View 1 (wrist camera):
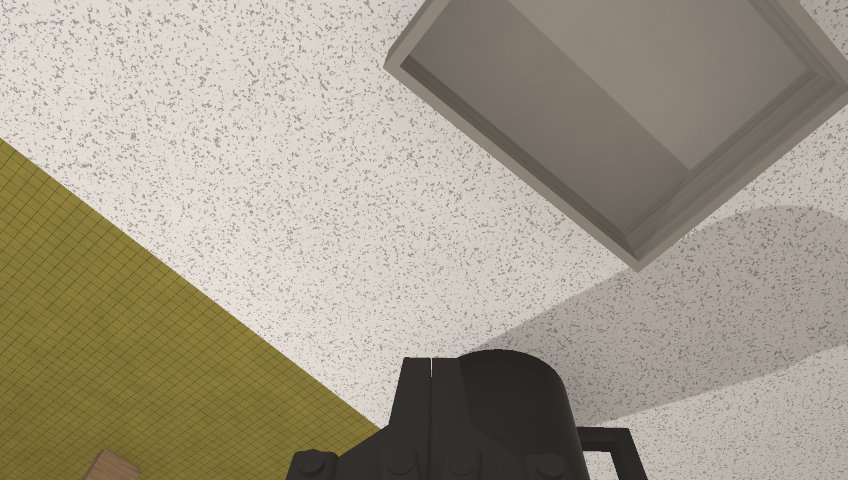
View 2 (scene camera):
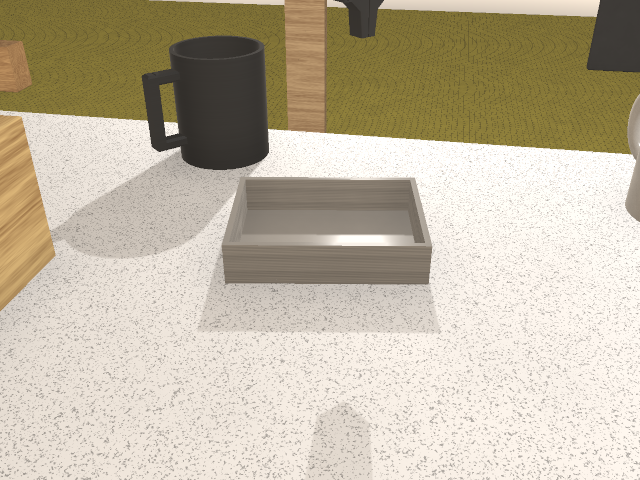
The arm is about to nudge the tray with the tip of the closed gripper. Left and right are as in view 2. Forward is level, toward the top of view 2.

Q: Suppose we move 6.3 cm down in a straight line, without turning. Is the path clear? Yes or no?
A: Yes
